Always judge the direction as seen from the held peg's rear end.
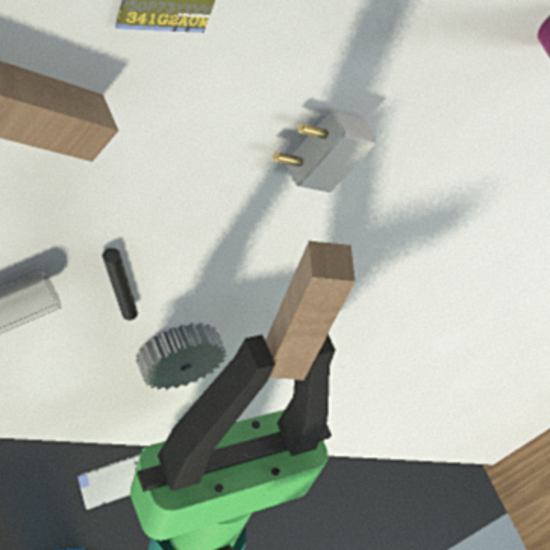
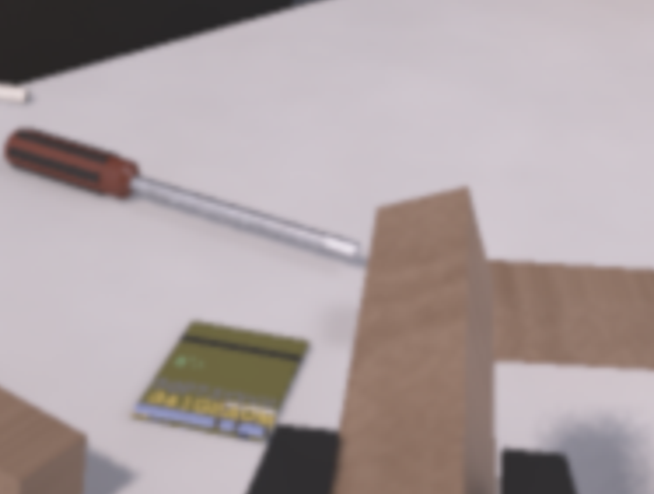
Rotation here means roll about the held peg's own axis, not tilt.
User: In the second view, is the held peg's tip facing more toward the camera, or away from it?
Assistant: away
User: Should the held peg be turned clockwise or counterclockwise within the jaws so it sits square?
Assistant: clockwise
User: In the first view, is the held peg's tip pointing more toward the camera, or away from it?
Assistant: toward
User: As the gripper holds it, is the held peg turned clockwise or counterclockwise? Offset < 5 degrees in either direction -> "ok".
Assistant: counterclockwise
